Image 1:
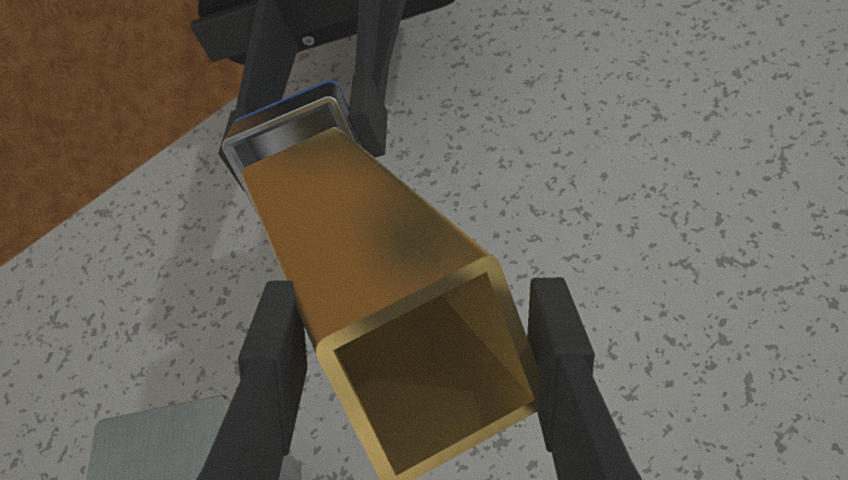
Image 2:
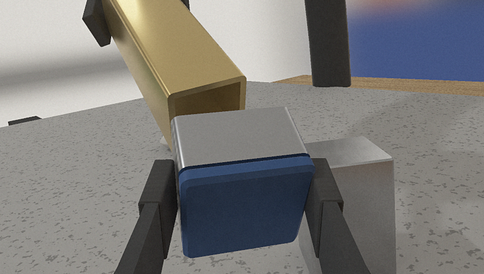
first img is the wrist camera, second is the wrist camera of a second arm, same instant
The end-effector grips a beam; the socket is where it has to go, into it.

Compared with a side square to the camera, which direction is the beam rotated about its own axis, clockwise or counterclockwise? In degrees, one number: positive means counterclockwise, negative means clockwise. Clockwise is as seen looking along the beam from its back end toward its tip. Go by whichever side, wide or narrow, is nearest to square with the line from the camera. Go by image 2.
24.1

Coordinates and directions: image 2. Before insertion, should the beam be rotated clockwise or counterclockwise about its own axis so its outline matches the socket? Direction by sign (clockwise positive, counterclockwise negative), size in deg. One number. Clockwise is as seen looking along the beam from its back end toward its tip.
-1.6

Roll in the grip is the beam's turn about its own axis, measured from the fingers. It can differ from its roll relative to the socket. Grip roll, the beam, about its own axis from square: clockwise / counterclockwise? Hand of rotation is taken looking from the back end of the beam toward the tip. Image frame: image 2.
counterclockwise

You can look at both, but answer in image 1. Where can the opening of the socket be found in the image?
(302, 173)

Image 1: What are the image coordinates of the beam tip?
(311, 194)

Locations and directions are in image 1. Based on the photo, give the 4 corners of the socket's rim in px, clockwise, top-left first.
(232, 148), (328, 107), (370, 198), (279, 235)

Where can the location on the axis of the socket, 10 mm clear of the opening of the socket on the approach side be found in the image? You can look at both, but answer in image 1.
(301, 184)

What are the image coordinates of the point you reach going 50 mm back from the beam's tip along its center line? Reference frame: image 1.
(353, 253)

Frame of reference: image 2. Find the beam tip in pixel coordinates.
(208, 117)

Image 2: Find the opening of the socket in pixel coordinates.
(228, 152)

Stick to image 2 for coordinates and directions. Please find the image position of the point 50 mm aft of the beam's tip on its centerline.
(165, 51)

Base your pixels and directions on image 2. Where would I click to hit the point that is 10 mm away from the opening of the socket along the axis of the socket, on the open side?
(223, 132)

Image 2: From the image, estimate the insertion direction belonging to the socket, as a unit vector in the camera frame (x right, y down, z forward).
[0.22, 0.68, -0.71]

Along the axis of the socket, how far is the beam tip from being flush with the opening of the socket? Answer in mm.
20.1 mm

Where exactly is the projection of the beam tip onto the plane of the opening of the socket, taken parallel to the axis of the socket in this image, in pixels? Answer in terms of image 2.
(218, 156)

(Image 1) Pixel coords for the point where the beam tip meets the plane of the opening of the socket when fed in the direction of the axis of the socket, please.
(314, 172)
